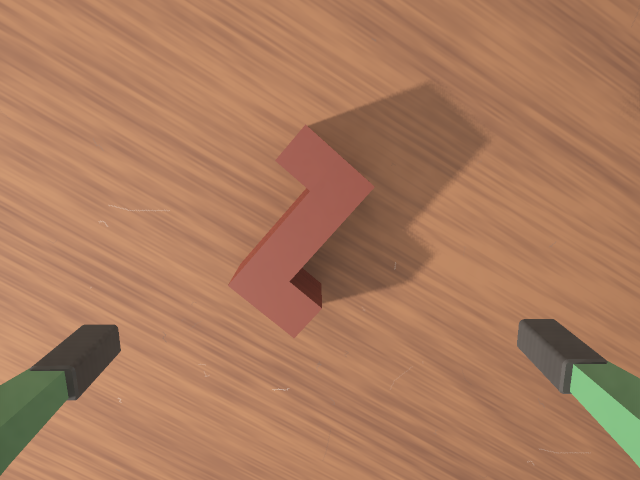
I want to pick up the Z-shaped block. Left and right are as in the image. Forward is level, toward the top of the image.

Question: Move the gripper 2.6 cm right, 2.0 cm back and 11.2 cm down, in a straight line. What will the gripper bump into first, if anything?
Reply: The Z-shaped block
